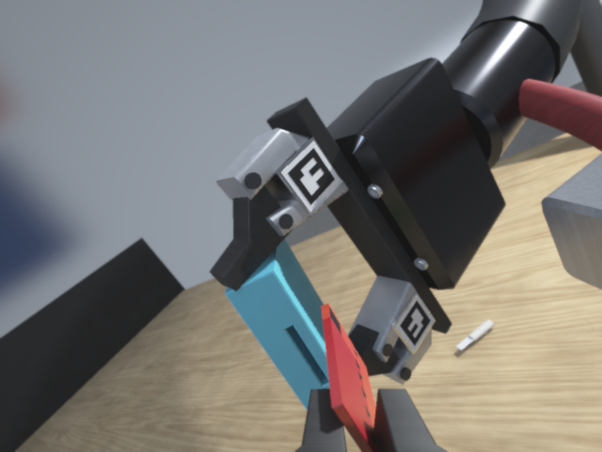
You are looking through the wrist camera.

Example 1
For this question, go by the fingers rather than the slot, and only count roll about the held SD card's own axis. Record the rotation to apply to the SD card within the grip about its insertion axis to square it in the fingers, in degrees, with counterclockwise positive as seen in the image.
-28.1°
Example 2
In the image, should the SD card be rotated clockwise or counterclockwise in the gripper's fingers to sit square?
clockwise
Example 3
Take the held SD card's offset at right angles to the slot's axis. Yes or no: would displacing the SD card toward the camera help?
No
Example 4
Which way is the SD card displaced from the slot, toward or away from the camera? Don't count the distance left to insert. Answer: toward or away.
toward
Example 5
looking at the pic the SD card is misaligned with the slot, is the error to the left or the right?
to the right
